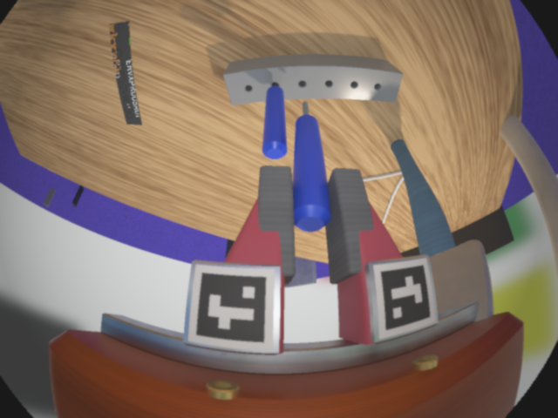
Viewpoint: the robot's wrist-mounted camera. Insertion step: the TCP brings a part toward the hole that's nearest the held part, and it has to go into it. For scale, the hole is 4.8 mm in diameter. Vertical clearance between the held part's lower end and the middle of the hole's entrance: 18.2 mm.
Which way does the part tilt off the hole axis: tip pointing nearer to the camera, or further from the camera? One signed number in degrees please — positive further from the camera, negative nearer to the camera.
+11
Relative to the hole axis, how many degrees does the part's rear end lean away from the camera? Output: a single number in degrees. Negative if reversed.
-11
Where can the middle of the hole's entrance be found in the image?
[302, 84]
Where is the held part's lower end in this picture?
[305, 101]
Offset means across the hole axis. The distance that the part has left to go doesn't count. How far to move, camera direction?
3.0 mm toward the camera.
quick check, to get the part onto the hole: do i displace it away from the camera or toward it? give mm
toward the camera, 3.0 mm
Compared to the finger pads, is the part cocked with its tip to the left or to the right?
right
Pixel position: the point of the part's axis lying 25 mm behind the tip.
[306, 117]
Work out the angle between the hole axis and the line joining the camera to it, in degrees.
26
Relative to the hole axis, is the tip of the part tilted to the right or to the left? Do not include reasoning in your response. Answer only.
right
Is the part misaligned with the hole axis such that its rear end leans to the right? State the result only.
no
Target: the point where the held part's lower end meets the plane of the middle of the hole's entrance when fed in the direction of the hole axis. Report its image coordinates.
[301, 88]
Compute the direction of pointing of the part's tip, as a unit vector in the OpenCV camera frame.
[0.12, -0.74, 0.66]
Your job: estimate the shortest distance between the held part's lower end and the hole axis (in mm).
3.1
